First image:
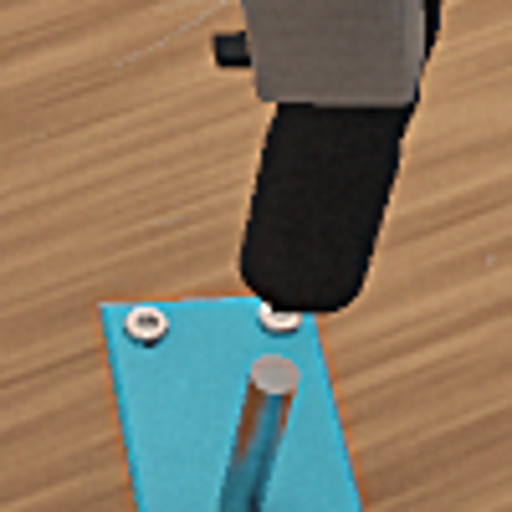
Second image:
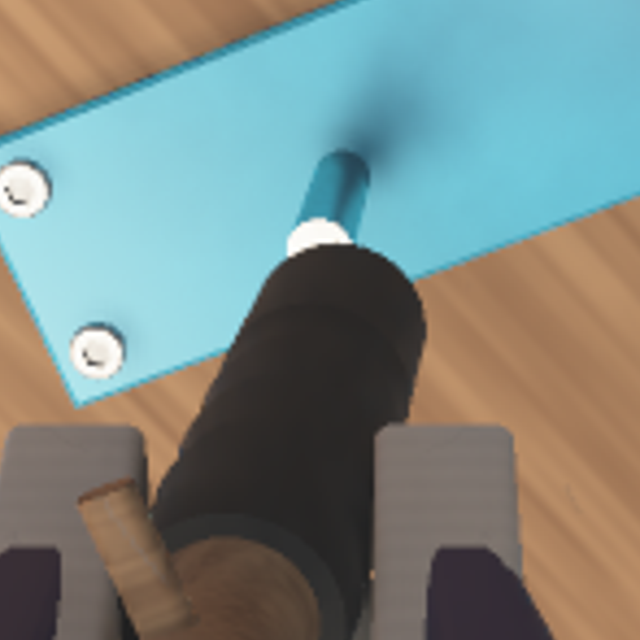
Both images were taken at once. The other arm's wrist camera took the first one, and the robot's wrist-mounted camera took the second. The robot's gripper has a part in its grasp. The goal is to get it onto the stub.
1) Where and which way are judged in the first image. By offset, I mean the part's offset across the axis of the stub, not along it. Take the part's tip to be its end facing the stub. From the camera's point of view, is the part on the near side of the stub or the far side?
The near side.
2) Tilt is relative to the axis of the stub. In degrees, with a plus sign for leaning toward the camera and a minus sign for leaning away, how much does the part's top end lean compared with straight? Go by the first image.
-2°
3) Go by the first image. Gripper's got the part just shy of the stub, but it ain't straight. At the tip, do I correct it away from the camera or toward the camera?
Away
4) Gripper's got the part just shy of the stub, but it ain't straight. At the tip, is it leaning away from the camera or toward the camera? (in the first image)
Toward
